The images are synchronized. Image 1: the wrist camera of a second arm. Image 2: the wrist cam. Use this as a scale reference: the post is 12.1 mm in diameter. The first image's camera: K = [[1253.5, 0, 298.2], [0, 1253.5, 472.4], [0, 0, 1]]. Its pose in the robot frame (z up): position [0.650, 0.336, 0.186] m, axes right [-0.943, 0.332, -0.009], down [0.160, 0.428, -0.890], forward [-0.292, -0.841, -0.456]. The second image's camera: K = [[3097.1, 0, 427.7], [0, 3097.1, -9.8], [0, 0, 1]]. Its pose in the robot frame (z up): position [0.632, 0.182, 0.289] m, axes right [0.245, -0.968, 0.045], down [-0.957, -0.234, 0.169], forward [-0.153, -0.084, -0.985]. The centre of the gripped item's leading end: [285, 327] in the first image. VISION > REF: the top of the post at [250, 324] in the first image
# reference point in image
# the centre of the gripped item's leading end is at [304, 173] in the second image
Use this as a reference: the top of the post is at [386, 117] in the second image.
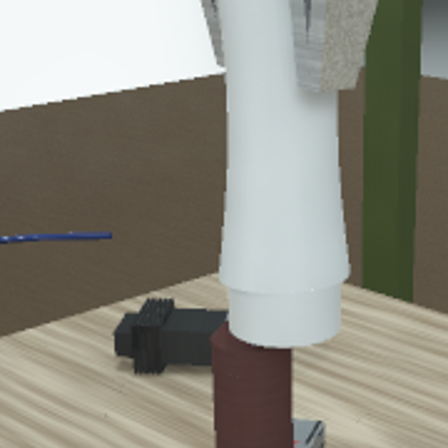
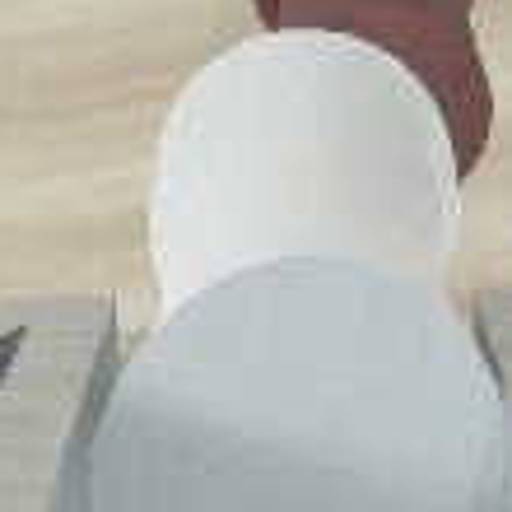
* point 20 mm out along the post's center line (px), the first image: [247, 190]
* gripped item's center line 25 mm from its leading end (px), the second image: [301, 291]
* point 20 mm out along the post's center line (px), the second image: [399, 202]
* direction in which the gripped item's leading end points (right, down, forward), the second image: [-0.03, -0.17, 0.99]
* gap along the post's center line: 0.2 mm
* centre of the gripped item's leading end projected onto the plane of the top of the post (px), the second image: [304, 172]
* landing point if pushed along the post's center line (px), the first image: [285, 329]
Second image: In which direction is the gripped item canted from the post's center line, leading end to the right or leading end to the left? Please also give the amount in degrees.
1 degree right
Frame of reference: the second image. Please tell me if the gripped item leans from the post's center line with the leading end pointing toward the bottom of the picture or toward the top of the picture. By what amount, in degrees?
0 degrees
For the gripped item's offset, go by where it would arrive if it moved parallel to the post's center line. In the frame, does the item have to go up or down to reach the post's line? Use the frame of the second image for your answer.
It has to go up in the frame.
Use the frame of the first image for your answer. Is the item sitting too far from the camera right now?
No
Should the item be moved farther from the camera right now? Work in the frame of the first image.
Yes
